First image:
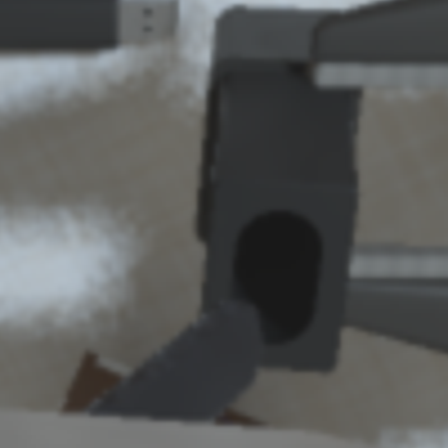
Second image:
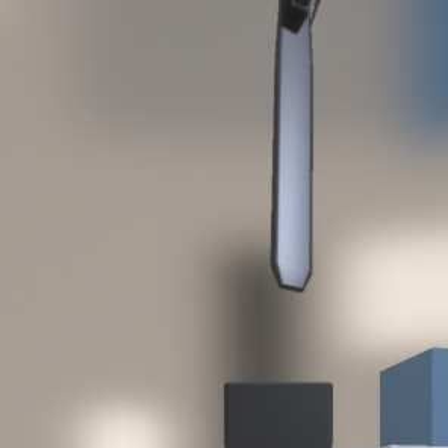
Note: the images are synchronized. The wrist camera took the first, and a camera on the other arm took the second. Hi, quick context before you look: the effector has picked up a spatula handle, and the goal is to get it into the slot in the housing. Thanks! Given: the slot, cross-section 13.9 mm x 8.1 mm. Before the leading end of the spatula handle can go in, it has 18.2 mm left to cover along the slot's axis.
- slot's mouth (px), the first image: [275, 278]
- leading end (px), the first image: [252, 329]
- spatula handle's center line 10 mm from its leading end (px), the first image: [207, 368]
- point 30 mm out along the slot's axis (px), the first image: [273, 413]
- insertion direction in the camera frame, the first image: [0.22, -0.47, 0.86]
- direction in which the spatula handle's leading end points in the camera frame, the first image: [0.56, -0.39, 0.73]
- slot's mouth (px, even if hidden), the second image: [278, 386]
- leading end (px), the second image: [291, 288]
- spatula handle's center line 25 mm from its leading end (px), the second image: [292, 177]
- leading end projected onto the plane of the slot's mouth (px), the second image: [291, 387]
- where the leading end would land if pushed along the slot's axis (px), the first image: [255, 254]
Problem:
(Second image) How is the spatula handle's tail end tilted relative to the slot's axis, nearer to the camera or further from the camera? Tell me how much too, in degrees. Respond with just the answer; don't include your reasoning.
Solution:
21 deg further
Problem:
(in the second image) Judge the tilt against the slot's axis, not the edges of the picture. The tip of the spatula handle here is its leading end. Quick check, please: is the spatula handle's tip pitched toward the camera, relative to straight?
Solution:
Yes
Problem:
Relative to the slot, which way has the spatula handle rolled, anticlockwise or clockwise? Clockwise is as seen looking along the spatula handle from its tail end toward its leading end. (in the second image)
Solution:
anticlockwise
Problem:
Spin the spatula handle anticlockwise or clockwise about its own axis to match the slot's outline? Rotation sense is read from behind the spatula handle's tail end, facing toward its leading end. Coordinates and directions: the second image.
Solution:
clockwise
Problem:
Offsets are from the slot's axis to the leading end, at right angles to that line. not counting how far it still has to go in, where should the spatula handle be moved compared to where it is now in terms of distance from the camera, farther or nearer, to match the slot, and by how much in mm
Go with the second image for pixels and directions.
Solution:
nearer, 2.2 mm
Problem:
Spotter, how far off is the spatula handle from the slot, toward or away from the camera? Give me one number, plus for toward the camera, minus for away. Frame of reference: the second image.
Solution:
-2.2 mm
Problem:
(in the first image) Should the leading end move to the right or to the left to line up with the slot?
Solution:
right
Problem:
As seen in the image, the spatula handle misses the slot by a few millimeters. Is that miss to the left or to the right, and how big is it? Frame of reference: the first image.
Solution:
To the left, 1.9 mm
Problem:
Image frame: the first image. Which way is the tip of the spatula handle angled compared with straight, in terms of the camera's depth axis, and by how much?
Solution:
Away from the camera, 3°
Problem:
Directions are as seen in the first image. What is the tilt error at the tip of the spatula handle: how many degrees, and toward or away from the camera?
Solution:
3° away from the camera
